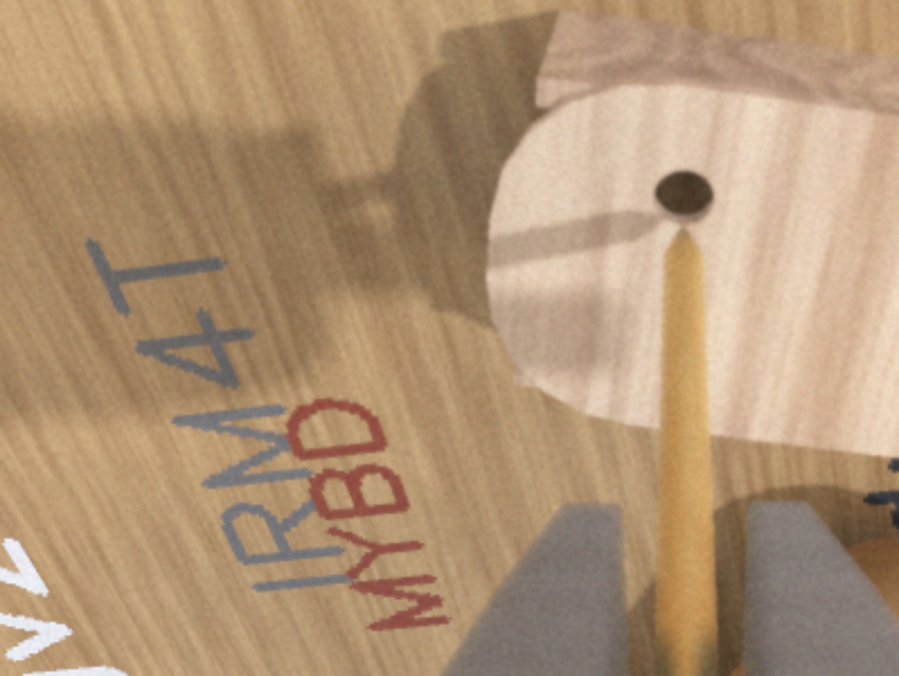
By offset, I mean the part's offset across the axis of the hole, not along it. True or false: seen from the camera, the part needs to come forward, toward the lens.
True
